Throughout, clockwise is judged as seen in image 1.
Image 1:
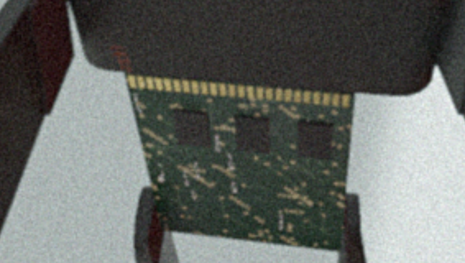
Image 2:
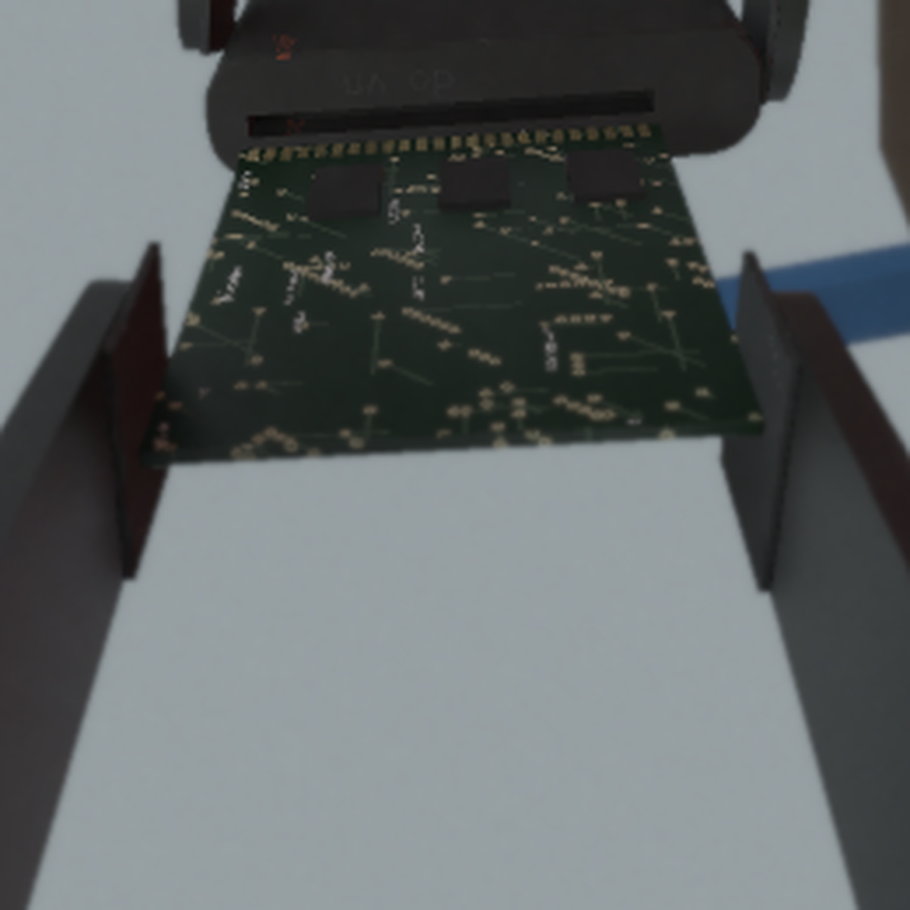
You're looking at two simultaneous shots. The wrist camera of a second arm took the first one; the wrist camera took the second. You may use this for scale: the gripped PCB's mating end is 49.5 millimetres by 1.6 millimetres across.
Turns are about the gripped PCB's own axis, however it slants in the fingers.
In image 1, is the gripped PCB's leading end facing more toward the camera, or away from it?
toward

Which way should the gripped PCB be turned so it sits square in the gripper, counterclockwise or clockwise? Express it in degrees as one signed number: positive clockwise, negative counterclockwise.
-5
